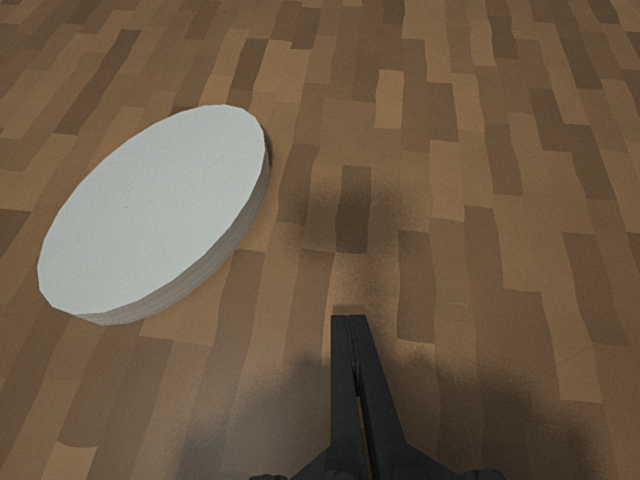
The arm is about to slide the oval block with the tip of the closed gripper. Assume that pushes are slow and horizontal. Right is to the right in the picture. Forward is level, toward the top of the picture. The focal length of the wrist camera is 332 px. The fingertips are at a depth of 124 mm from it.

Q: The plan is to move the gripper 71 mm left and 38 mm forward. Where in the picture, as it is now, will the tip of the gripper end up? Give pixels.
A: [179, 241]

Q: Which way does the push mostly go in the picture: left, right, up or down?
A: left

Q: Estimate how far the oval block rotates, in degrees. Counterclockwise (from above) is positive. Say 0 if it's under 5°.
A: -13
